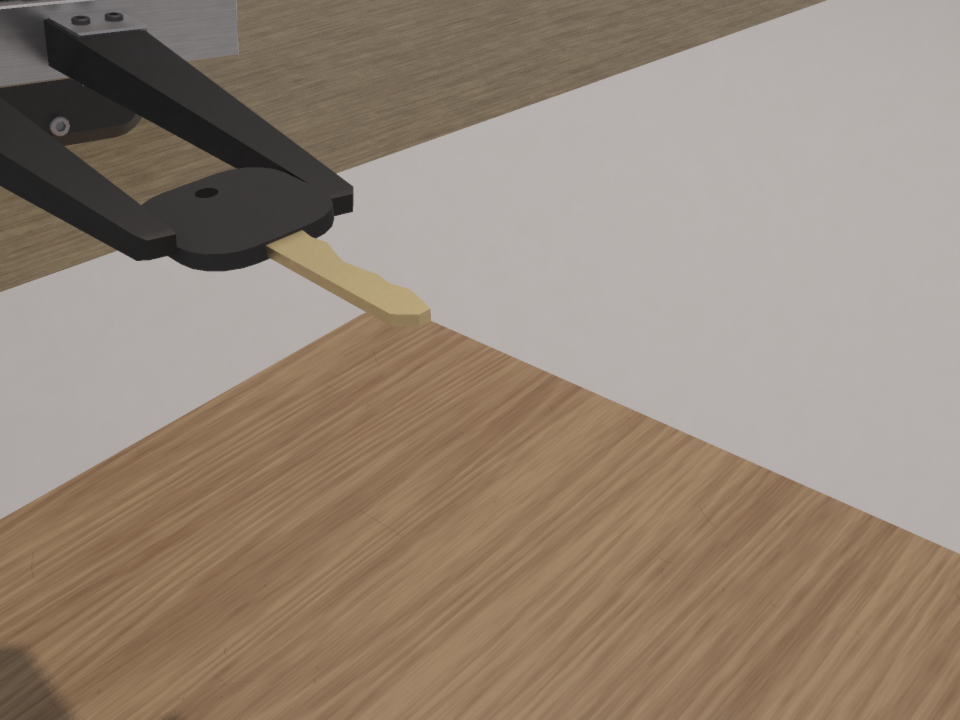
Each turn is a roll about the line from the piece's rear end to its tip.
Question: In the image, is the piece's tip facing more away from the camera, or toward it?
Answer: Toward

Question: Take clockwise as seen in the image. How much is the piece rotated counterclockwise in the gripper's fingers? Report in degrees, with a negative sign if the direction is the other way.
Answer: +7

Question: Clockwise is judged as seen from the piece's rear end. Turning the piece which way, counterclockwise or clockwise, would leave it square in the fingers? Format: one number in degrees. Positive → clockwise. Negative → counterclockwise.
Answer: -7
